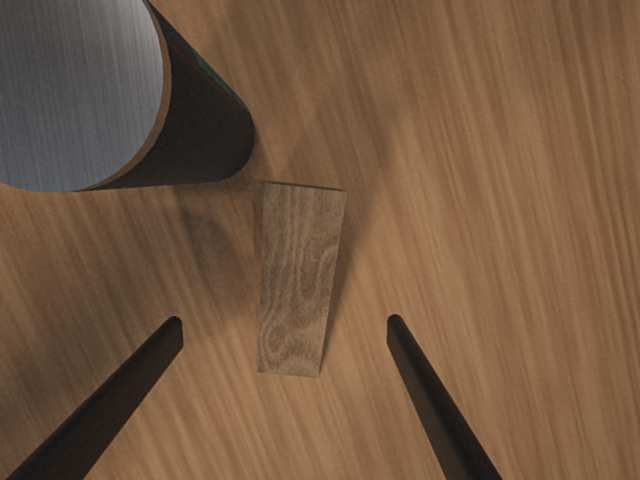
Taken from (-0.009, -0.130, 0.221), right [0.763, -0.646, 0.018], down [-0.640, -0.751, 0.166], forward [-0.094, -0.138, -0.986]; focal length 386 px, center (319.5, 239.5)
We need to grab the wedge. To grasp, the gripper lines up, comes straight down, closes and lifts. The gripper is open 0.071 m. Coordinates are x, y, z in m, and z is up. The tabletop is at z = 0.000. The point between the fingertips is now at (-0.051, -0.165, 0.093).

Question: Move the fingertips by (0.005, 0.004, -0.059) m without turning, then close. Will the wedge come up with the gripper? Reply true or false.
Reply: false

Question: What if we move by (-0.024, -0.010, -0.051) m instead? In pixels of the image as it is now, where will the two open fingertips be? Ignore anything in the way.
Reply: (196, 335) and (341, 333)

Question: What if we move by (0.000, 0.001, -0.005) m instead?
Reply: (185, 325) and (381, 323)

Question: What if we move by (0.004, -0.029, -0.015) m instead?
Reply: (252, 363) and (430, 361)

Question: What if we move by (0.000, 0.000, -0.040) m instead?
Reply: (212, 297) and (370, 296)
